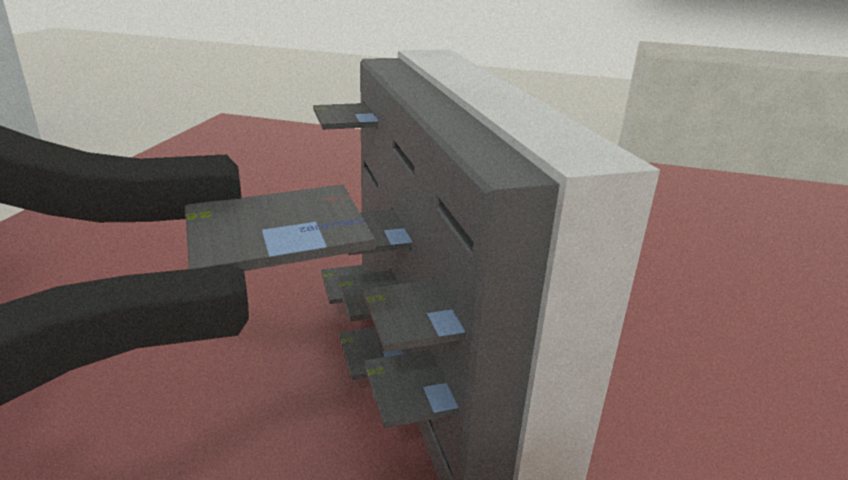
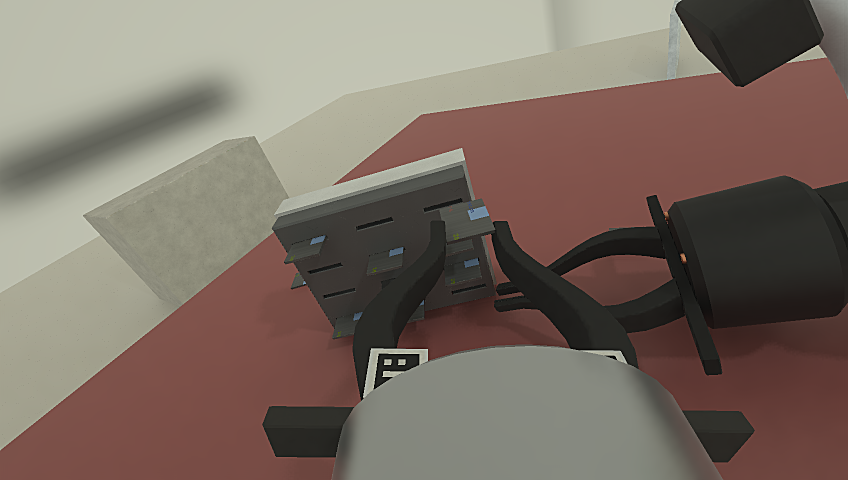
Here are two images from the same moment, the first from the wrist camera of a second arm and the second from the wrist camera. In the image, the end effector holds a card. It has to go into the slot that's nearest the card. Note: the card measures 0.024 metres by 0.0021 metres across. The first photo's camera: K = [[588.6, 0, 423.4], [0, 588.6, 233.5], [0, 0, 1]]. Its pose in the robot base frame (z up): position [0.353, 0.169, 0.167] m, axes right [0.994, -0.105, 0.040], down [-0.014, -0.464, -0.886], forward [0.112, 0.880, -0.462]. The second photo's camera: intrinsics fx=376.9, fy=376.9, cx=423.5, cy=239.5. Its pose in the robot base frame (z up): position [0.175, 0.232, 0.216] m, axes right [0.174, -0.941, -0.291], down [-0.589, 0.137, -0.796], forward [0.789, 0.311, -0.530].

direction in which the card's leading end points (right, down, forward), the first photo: [0.94, -0.16, 0.32]
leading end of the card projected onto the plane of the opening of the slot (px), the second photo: (457, 185)
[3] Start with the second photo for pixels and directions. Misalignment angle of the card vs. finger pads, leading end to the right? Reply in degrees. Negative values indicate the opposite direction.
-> -5.1
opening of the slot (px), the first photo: (453, 223)
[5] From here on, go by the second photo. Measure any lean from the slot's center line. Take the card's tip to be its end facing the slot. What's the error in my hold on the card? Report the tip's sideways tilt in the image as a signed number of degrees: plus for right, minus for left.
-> -3.9°
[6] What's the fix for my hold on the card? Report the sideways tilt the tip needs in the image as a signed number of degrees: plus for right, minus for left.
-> 3.9°
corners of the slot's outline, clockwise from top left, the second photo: (423, 208), (461, 198), (462, 202), (424, 212)
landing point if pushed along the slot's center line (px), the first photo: (475, 203)
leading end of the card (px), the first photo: (358, 213)
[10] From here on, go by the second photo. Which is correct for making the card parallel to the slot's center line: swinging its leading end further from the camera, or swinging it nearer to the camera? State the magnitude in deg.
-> 1.1° further
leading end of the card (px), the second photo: (460, 205)
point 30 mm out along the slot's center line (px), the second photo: (445, 231)
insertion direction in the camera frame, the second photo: [-0.01, -0.55, 0.83]
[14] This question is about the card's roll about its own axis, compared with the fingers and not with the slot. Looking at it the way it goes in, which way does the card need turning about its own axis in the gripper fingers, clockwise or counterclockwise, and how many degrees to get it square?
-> 14.3° clockwise
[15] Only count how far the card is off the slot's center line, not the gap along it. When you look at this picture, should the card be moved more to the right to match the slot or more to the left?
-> left
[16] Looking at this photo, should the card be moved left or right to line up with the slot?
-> It should be moved left.
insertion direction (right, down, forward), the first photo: [0.96, -0.10, 0.28]
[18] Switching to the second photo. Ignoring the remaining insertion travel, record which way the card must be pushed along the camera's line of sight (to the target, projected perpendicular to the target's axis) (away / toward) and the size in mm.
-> Away, 12.2 mm
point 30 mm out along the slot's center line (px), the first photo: (325, 236)
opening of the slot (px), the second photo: (442, 205)
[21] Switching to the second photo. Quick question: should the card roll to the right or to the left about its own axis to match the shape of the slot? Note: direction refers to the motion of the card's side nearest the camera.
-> left
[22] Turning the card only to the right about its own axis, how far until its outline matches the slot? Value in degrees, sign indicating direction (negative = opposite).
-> -2.5
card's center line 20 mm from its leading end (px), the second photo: (466, 224)
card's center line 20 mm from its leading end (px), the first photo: (255, 229)
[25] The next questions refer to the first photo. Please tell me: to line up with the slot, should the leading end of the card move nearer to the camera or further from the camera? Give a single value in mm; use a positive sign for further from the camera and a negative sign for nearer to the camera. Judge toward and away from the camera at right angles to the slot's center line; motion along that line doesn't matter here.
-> 15.4
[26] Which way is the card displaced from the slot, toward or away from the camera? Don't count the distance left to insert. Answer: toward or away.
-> toward
